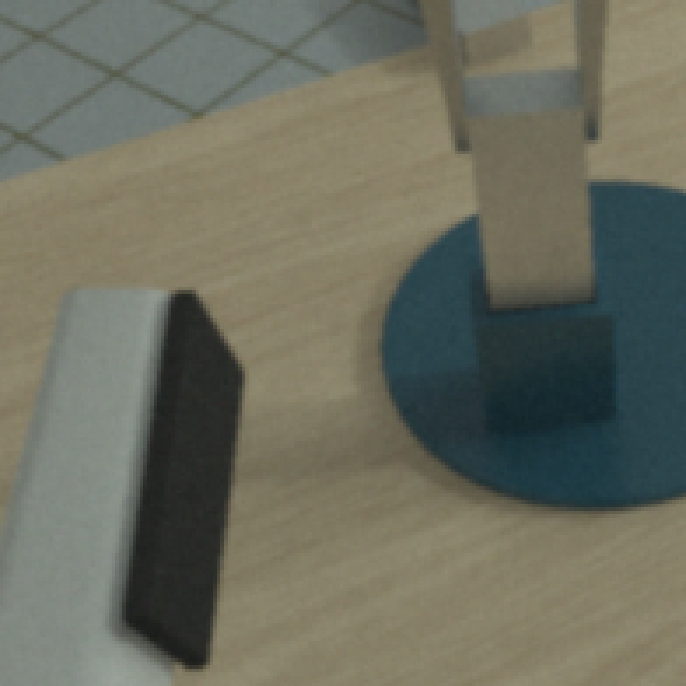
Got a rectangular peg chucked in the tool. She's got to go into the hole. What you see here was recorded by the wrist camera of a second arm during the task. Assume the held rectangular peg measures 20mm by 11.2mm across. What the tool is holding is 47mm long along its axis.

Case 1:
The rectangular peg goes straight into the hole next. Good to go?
Yes. It's lined up and straight, so slide it straight in.
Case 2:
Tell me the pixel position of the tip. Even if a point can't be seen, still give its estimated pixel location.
(541, 285)
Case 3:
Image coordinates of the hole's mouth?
(541, 285)
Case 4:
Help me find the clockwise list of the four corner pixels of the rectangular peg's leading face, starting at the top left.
(488, 270), (588, 261), (594, 301), (491, 311)
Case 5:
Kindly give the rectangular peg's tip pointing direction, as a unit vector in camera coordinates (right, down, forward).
[0.02, 0.68, 0.74]
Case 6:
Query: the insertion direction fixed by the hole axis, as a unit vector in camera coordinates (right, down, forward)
[0.02, 0.68, 0.74]
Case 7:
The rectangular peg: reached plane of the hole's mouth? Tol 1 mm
Yes
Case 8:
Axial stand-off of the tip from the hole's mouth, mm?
0.2 mm
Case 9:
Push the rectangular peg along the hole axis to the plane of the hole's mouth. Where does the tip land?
(541, 286)
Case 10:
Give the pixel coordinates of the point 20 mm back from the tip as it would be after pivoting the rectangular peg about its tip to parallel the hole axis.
(534, 209)
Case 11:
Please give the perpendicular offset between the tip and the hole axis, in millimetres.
0.1
